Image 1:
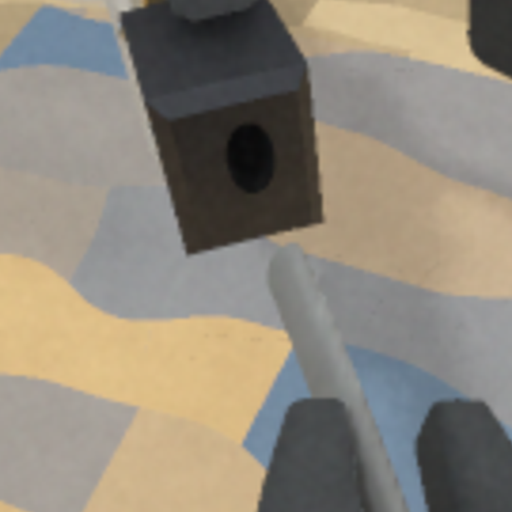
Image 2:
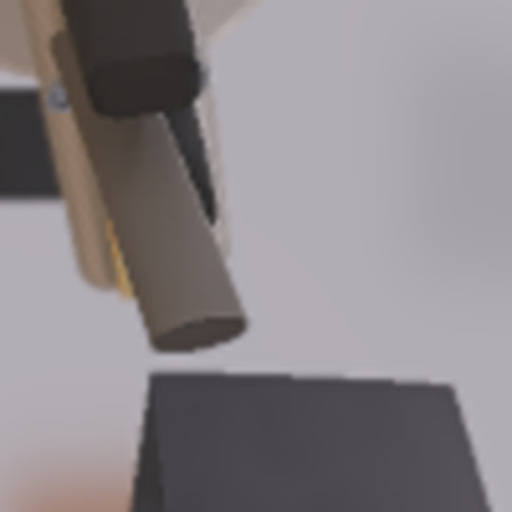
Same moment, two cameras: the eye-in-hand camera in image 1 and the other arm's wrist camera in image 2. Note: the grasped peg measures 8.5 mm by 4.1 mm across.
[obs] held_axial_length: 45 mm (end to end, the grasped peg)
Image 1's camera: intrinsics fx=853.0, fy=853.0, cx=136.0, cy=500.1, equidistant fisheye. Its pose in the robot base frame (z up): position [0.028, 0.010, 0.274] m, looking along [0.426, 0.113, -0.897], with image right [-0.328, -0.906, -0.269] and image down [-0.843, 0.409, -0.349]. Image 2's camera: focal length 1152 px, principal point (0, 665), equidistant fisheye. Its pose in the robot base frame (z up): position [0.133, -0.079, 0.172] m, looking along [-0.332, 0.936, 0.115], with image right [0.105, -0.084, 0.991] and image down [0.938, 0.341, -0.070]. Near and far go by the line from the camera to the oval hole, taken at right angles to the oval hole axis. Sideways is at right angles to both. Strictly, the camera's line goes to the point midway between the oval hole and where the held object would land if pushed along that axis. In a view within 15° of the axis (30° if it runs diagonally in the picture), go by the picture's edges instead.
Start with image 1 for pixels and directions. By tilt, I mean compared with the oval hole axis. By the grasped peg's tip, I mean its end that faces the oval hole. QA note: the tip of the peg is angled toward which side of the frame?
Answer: Left
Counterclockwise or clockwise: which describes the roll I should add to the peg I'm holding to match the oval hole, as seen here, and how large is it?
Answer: Counterclockwise, 11°.
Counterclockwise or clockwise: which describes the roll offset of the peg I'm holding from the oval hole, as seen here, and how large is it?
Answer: Clockwise, 11°.
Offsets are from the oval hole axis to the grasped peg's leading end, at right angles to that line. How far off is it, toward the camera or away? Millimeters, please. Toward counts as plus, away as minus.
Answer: -8 mm
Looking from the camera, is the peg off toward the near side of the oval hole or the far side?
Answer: Far side
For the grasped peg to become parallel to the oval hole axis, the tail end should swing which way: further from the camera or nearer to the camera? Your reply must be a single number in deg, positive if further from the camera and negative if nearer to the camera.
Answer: -10
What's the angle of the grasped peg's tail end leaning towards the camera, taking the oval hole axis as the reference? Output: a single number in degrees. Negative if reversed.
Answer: -10
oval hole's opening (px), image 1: (250, 159)
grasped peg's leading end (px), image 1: (285, 268)
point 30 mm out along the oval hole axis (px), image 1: (333, 376)
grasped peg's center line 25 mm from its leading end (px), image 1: (369, 480)
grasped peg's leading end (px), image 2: (200, 335)
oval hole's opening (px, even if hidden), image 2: (308, 427)
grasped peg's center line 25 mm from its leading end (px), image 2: (130, 147)
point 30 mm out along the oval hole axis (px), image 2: (254, 193)
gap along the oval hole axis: 9 mm
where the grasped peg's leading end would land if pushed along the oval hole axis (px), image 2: (213, 420)
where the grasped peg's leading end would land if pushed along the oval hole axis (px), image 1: (263, 211)
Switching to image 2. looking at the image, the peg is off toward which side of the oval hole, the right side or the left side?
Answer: the left side
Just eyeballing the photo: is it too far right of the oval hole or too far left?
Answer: It's too far left.
